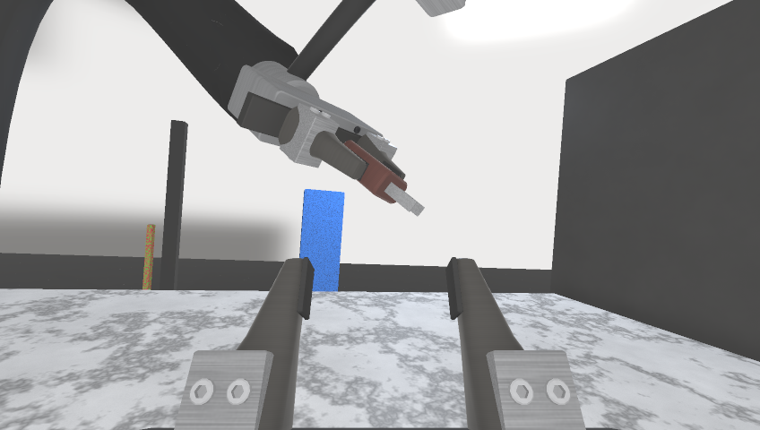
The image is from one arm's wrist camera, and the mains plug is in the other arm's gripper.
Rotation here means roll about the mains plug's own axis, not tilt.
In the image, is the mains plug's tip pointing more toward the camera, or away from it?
toward
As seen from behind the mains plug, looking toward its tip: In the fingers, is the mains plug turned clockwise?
no
